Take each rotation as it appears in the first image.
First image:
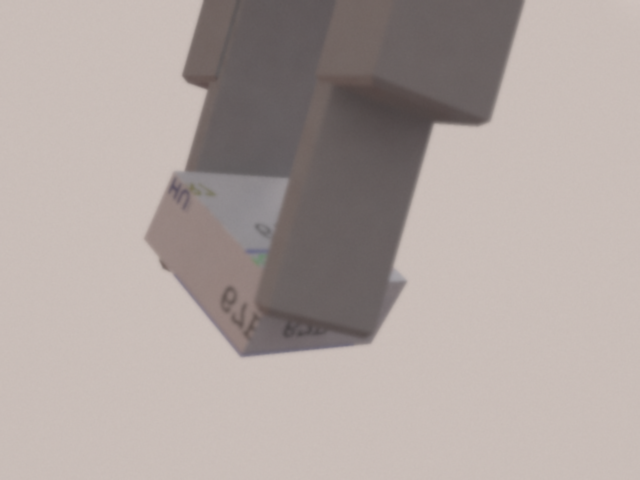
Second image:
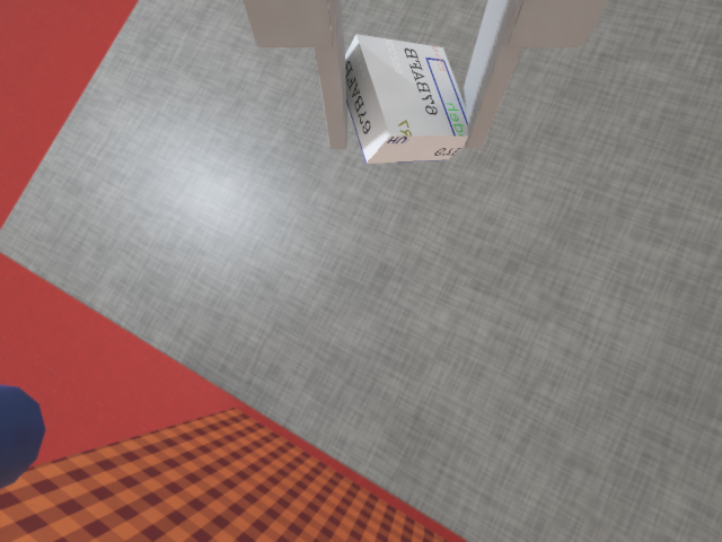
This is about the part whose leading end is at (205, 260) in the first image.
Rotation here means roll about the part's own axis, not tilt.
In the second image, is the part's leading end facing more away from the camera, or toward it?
Toward
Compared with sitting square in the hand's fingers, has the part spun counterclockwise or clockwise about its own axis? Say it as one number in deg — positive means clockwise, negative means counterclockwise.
+28
